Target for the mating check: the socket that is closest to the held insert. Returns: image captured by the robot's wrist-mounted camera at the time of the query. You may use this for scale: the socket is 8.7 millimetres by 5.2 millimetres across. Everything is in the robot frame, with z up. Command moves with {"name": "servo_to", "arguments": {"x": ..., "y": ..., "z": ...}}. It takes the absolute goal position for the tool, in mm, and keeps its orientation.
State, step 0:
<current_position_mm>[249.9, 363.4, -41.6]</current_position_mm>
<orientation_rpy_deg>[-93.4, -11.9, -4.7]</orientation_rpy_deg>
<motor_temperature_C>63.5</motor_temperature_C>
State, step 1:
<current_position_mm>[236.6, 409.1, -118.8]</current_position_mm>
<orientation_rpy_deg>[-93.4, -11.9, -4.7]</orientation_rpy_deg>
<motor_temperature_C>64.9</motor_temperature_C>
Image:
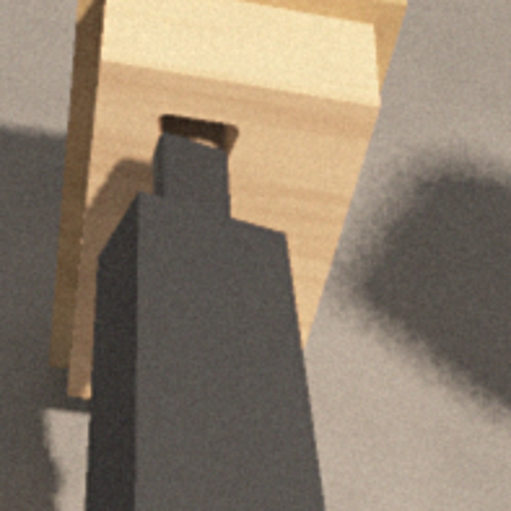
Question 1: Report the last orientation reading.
[-93.4, -11.9, -4.7]
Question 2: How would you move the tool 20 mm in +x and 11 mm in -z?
{"name": "servo_to", "arguments": {"x": 256.6, "y": 409.1, "z": -129.8}}
